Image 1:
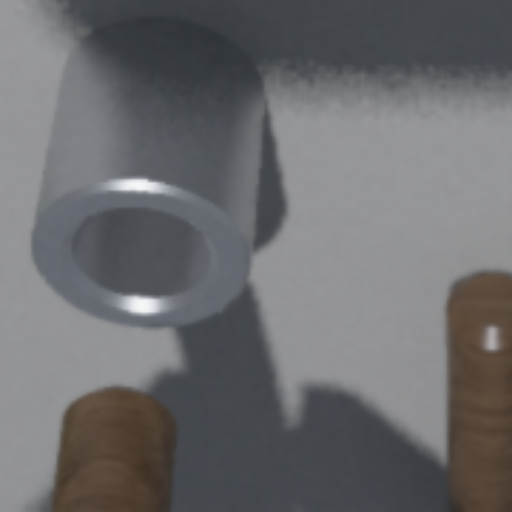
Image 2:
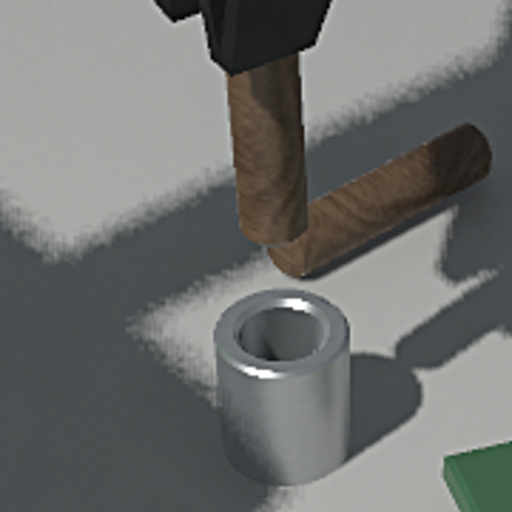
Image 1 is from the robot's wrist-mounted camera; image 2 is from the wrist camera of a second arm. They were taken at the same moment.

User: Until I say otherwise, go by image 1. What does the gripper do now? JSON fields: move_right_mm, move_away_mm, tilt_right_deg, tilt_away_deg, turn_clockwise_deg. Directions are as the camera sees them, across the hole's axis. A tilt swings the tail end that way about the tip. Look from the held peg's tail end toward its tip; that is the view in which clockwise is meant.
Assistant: {"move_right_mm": -0.1, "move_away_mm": 0.2, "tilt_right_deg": -1, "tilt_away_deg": 1, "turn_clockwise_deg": 0}
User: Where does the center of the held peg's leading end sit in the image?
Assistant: (121, 410)
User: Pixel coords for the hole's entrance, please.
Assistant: (140, 260)
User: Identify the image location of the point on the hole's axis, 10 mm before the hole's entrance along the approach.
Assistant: (121, 399)
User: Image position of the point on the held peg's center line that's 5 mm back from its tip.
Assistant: (113, 487)
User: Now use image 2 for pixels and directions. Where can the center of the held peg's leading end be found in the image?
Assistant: (274, 233)
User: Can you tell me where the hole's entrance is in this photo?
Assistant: (281, 329)
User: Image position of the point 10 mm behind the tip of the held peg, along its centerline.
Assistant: (267, 132)
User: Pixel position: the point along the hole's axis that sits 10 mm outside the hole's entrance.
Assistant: (277, 240)
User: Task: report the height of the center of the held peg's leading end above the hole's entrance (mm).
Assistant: 10.8
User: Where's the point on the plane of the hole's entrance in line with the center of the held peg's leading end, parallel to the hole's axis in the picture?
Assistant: (279, 329)
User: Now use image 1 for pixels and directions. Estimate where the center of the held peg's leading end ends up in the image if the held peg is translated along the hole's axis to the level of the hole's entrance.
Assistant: (141, 259)
